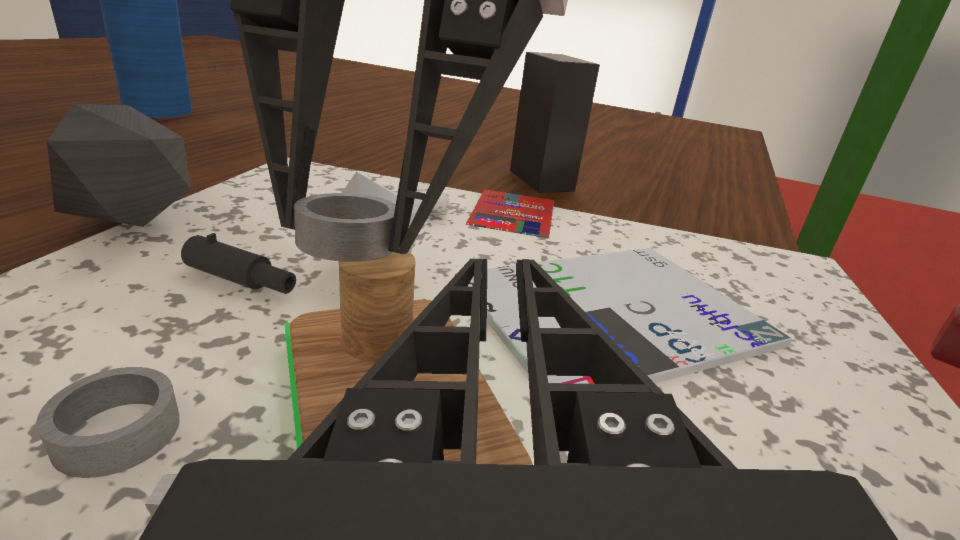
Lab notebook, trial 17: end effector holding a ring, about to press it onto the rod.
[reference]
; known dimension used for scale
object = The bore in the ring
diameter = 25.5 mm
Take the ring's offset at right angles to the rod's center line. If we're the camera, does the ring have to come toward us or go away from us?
toward us
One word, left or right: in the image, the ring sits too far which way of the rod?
left
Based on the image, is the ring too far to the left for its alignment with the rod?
Yes
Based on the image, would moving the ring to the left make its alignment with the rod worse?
Yes
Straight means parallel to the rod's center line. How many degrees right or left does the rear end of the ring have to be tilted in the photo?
2° left.
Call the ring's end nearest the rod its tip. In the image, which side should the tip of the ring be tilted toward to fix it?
Right
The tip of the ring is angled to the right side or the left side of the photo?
It is angled to the left side.
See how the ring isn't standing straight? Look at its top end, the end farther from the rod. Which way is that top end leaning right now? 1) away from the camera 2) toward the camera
1
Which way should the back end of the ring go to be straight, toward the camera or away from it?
Toward the camera, by 5°.
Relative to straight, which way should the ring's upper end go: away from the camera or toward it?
Its upper end should go toward the camera.
